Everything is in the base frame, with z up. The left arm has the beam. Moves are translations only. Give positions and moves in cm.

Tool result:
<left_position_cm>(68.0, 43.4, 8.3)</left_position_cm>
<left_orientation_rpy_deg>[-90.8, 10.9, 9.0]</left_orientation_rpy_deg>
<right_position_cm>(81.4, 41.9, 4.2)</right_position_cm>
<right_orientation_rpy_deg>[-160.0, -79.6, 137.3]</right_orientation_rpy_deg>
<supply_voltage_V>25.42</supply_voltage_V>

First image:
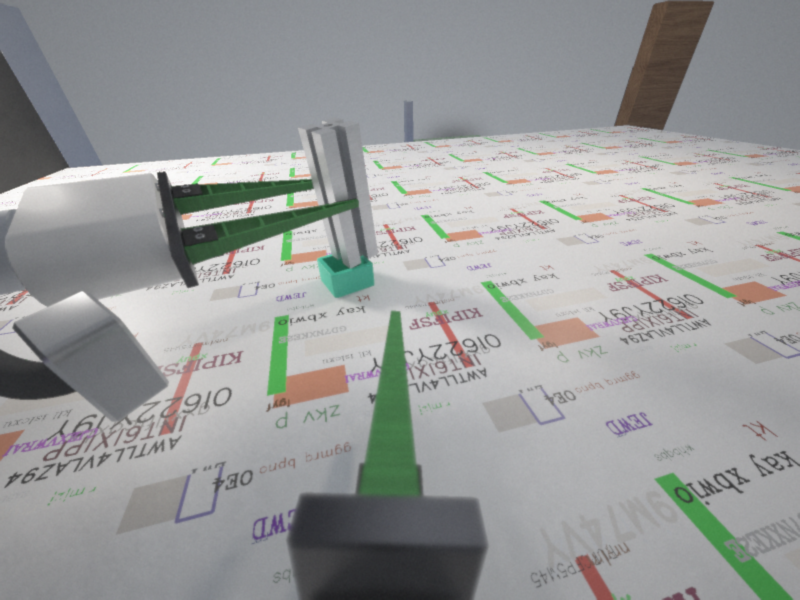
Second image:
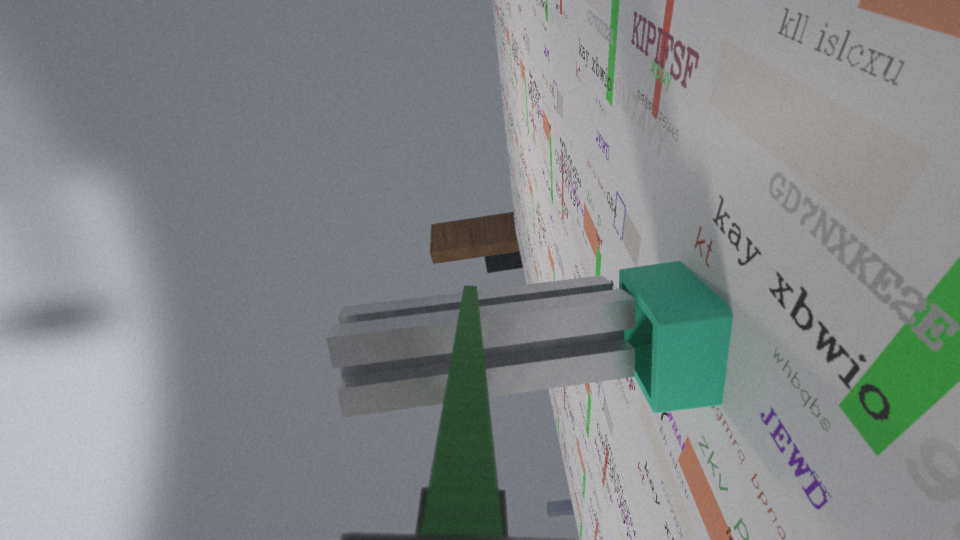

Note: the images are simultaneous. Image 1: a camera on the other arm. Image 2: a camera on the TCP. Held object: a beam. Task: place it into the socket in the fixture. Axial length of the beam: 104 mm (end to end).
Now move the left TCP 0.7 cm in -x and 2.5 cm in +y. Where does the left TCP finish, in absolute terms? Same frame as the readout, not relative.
(67.3, 45.9, 8.3)
